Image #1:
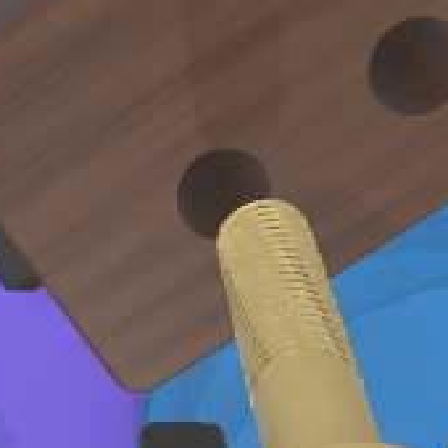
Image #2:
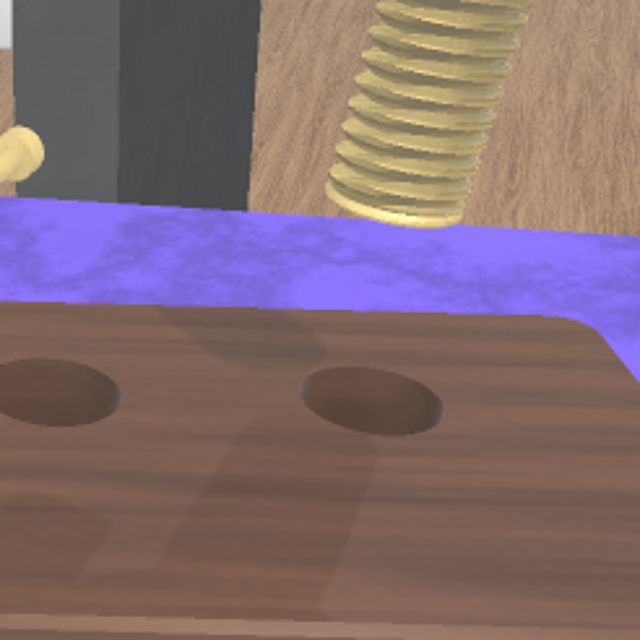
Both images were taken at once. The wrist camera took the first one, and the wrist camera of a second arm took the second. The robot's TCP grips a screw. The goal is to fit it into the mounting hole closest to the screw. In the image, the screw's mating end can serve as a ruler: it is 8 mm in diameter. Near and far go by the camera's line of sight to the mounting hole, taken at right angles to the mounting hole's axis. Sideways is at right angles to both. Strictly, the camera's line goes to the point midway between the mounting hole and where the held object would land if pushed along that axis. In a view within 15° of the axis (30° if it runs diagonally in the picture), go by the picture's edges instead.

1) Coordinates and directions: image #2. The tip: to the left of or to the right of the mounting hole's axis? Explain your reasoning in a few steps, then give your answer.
Tip at (391, 206), mounting hole at (371, 399)
Gap along the axis ≈ 12.0 mm
Pushed straight in, it lands at (346, 392)
Its miss has a component of 26.3 px to the left
Scale that way ≈ 17.11 px/mm
Offset = 26.3 / 17.11 = 1.5 mm
Answer: Left
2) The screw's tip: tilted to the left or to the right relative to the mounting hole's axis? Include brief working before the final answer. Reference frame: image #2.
Tip at (391, 206)
10 mm back along its center line: (447, 23)
If it were straight, that would be at (435, 26)
The difference has a component of 11.1 px to the right
At about 19.66 px/mm, that's 11.1 / 19.66 = 0.6 mm
Its rear end leans asin(0.6 / 10) = 3° that way, so its tip points to the left
Answer: Left
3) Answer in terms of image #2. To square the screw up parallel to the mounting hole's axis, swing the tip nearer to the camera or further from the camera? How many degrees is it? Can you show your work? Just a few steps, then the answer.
If it were straight, the screw would be seen about 69° from end-on
It's seen about 75° from end-on
Its rear end leans 75 - 69 = 6° further from the camera, so its tip points nearer to the camera
Answer: 6 degrees further
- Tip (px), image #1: (263, 240)
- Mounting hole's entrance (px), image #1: (224, 195)
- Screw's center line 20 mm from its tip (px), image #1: (298, 365)
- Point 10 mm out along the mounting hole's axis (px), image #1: (241, 234)
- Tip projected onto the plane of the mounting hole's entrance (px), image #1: (241, 193)
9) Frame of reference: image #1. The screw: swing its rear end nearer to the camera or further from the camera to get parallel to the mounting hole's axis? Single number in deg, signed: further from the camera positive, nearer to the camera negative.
-5
